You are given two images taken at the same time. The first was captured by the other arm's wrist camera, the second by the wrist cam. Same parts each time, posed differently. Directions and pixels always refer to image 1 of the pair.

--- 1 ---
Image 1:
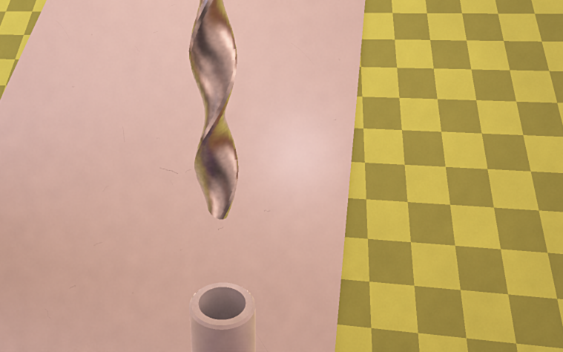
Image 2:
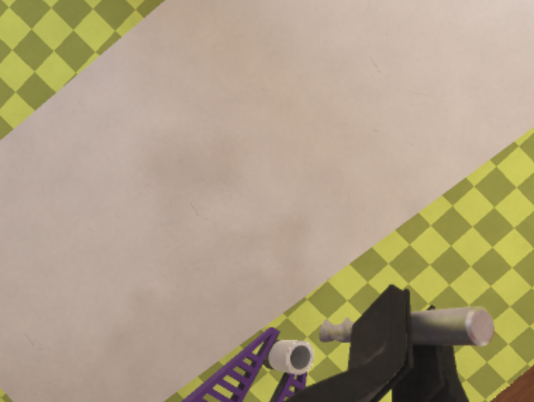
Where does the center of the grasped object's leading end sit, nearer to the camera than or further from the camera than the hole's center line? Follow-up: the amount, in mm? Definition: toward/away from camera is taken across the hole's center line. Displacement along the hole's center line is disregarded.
Further, 9 mm
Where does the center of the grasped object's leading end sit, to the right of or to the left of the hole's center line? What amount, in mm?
0 mm
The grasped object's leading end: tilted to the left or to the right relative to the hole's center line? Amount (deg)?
0°
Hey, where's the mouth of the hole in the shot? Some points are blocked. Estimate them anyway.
(222, 302)

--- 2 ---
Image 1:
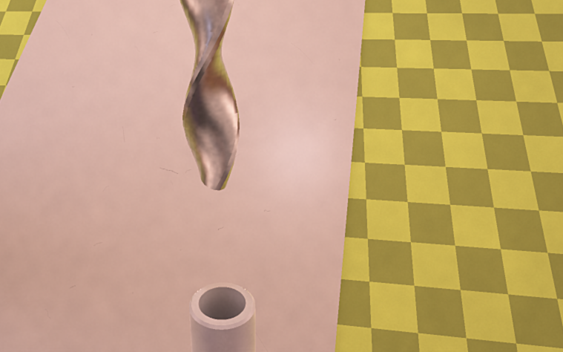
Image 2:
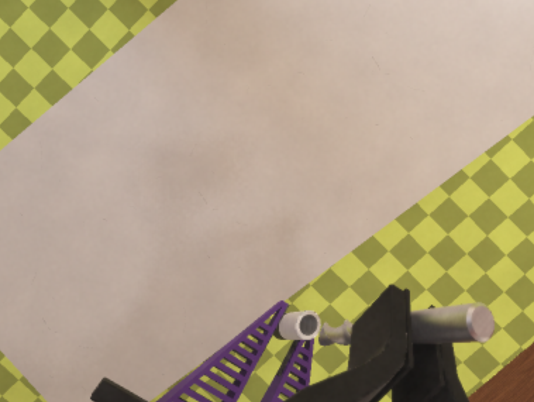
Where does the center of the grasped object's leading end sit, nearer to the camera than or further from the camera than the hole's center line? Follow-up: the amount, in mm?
Nearer, 4 mm
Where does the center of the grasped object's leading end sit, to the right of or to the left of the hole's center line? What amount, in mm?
Left, 1 mm
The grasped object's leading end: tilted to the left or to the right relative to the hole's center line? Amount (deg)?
0°
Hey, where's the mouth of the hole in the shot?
(222, 302)

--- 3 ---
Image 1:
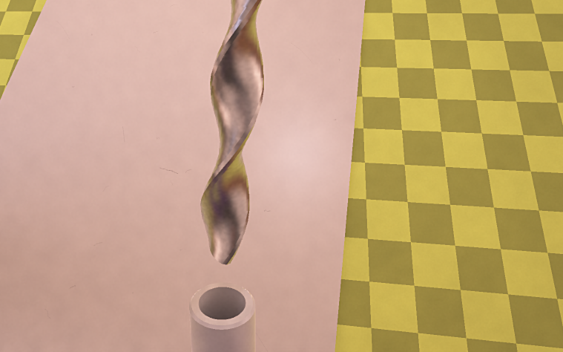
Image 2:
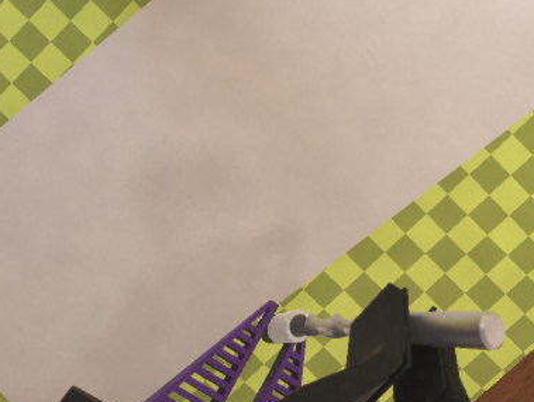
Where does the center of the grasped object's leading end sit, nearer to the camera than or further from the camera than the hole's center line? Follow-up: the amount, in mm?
0 mm
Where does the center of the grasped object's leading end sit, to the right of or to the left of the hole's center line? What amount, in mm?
0 mm
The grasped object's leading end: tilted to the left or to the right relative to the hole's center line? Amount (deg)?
Left, 6°
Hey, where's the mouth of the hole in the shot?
(222, 302)

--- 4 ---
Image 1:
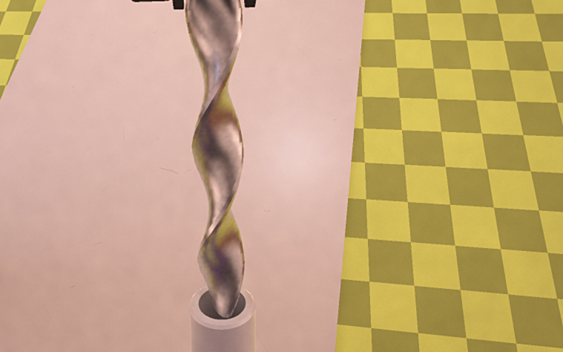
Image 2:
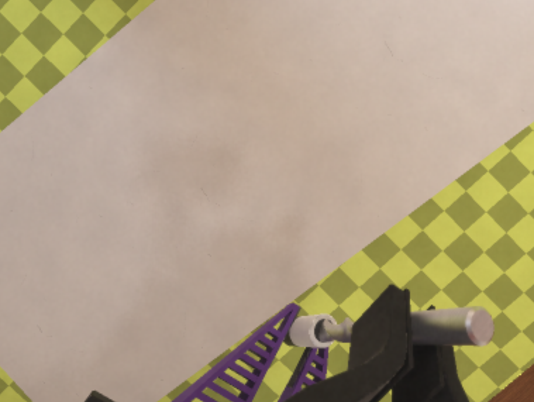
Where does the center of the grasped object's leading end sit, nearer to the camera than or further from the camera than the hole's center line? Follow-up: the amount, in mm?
0 mm
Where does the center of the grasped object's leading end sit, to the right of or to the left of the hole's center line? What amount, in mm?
0 mm
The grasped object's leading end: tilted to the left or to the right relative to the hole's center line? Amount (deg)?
0°
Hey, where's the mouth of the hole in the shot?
(222, 302)

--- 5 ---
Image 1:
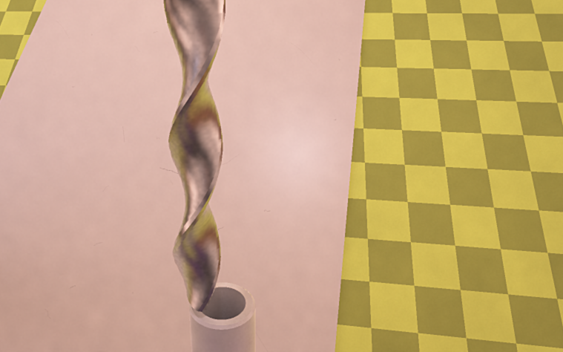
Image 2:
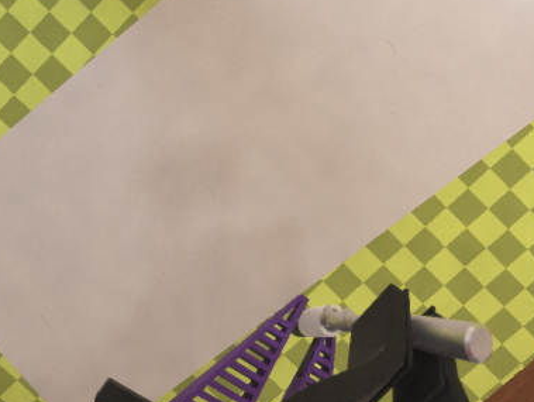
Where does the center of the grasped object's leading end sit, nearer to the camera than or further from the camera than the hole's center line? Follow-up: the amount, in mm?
0 mm
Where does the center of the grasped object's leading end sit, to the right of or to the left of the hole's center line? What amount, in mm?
Left, 4 mm
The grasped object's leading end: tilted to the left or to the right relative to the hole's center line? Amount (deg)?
Left, 2°
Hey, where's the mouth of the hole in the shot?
(222, 302)
